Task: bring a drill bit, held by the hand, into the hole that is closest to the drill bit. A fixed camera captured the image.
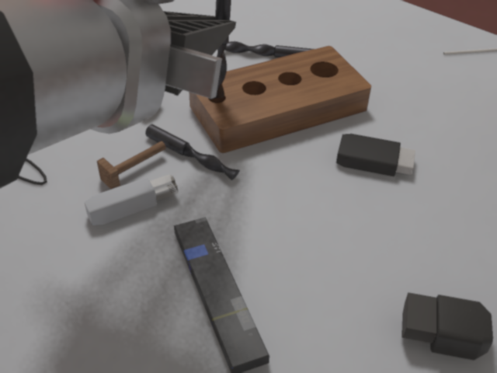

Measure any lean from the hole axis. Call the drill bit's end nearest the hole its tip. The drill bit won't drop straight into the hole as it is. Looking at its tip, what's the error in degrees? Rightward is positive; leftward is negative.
-4°
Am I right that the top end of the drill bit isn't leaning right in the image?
No
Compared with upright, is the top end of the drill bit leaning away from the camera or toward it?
away
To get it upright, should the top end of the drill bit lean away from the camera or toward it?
toward
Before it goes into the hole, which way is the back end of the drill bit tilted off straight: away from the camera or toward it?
The back end is tilted 5° away from the camera.
